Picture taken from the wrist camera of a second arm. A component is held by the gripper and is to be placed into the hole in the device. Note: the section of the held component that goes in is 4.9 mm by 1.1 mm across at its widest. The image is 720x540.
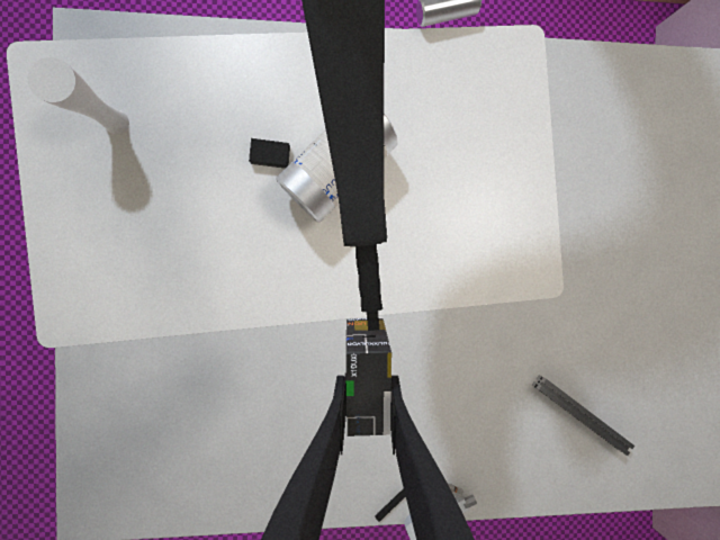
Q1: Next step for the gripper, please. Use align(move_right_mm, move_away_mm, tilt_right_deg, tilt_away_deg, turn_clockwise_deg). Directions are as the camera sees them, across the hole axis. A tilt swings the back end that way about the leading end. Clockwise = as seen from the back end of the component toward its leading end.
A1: align(-1.9, -0.2, 5, -1, 0)

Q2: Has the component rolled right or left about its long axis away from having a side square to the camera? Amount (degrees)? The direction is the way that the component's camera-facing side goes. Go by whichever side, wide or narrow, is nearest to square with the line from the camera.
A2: Hard to tell from this view: somewhere between 27° left and 18° right. A closer look or another angle would help.

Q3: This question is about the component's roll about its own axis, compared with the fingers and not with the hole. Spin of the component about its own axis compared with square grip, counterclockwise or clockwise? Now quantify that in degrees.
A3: Hard to tell from this view: probably between 25° clockwise and 19° counterclockwise. A closer look or another angle would help.
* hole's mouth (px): [369, 336]
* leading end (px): [373, 329]
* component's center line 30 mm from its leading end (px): [367, 259]
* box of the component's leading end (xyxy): [367, 328, 379, 331]
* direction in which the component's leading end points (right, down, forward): [0.09, 0.97, 0.25]
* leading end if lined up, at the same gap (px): [369, 330]
